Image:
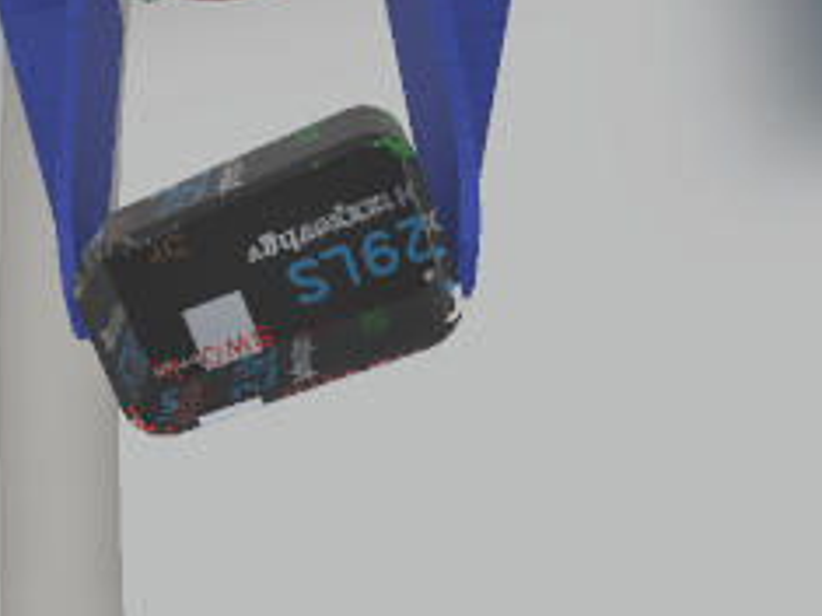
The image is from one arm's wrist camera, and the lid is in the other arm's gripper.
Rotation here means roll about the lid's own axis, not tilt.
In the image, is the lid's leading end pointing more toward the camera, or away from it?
toward
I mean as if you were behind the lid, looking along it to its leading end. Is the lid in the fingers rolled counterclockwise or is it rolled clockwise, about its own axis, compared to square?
clockwise
